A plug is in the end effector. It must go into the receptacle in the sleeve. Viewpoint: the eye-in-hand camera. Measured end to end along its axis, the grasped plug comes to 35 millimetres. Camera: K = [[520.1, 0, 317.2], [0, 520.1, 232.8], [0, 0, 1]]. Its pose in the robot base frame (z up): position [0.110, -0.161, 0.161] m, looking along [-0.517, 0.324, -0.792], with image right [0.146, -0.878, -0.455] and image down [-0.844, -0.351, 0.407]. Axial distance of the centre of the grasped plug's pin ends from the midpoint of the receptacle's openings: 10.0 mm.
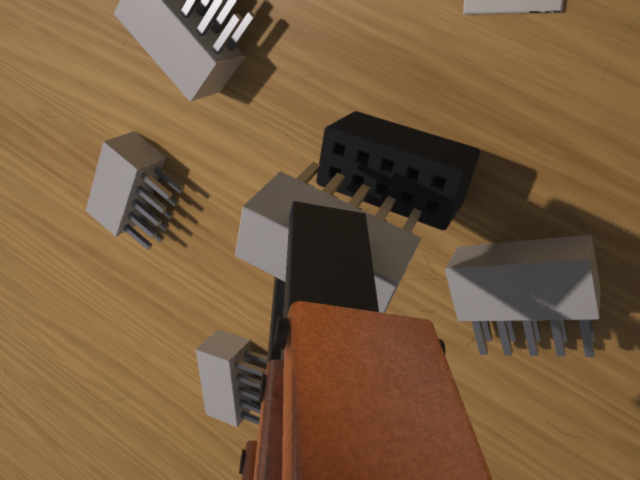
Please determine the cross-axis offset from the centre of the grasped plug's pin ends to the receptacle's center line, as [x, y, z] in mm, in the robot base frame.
[4.3, -2.4, 0.0]

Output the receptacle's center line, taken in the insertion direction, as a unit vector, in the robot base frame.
[0.00, 0.00, -1.00]

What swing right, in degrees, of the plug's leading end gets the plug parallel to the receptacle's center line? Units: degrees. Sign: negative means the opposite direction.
2

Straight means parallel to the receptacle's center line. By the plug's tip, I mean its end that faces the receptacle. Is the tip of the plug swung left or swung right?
It's swung left.

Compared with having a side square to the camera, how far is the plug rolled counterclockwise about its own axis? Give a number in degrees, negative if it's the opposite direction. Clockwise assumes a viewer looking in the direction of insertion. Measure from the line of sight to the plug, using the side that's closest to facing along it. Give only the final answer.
14

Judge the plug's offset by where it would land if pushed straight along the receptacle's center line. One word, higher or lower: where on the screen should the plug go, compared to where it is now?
higher

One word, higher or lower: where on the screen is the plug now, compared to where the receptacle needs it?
lower

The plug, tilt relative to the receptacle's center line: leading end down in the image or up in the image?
Up

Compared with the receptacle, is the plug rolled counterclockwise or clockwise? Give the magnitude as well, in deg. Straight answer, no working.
Clockwise, 8°

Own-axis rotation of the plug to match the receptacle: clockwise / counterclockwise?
Counterclockwise

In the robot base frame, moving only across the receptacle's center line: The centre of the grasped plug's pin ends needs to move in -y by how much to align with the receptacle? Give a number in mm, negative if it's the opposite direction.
2

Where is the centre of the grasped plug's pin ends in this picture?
(361, 200)

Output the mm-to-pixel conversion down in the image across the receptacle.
3.1

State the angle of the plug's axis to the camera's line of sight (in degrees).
37°

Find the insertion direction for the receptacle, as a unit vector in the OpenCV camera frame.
[0.45, -0.41, 0.79]

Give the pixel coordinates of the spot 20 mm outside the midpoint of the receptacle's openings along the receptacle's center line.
(358, 202)

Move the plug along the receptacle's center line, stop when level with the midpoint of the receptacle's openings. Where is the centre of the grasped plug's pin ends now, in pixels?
(374, 188)

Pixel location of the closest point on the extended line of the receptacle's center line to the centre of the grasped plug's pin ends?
(372, 189)

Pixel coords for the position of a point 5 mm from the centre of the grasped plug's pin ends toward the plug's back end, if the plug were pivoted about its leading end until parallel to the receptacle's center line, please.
(354, 206)
